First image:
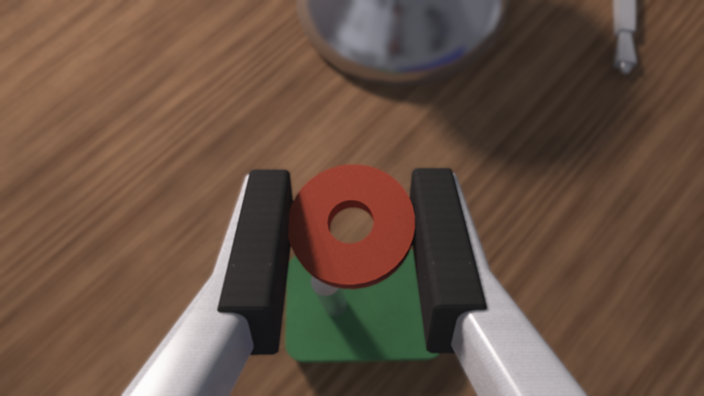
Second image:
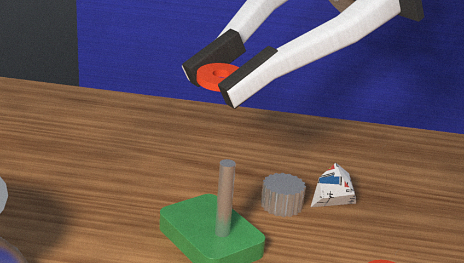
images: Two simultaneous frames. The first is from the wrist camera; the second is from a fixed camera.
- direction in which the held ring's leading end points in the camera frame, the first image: [0.09, 0.40, 0.91]
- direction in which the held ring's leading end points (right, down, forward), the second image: [-0.07, 0.86, 0.51]
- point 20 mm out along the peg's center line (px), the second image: (229, 134)
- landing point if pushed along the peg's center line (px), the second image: (215, 156)
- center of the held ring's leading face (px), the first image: (352, 228)
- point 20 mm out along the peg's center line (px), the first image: (320, 267)
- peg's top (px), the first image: (325, 280)
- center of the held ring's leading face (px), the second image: (220, 80)
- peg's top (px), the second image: (227, 163)
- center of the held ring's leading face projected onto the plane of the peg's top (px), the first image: (356, 274)

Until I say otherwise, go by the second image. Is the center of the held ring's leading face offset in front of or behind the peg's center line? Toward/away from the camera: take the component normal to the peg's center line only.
behind

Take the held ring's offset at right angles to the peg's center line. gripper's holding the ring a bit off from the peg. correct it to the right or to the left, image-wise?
to the right

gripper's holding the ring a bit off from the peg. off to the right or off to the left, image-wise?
to the left

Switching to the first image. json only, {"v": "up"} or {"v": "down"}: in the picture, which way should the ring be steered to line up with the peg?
{"v": "down"}
